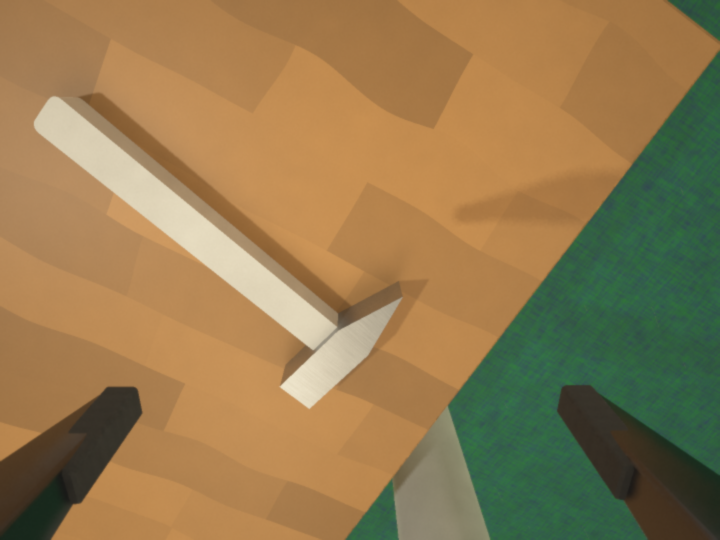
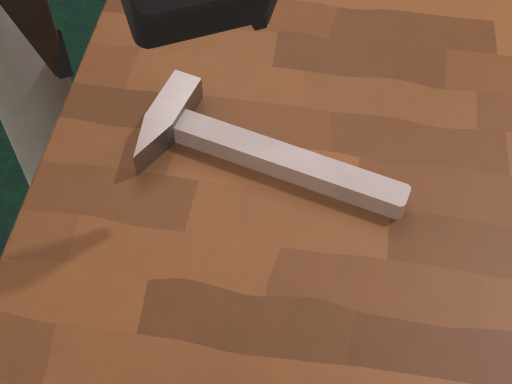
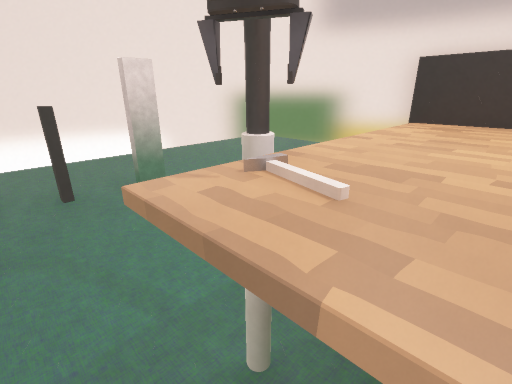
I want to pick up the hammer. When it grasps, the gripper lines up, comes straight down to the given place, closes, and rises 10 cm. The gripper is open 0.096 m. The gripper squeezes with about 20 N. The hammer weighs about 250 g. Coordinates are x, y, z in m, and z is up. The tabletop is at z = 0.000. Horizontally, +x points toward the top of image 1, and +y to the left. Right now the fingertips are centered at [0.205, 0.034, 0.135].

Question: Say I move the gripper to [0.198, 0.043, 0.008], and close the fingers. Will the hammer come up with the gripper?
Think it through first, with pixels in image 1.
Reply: Open fingertips: [240, 253] and [429, 254]
Their height above the table: 0.008 m
Way in: a finger hits the hammer at [222, 251].
Answer: No.

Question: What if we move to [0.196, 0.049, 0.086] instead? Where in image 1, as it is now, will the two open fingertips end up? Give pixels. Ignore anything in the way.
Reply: [166, 330] and [447, 330]

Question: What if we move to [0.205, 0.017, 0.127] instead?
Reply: [225, 378] and [611, 377]
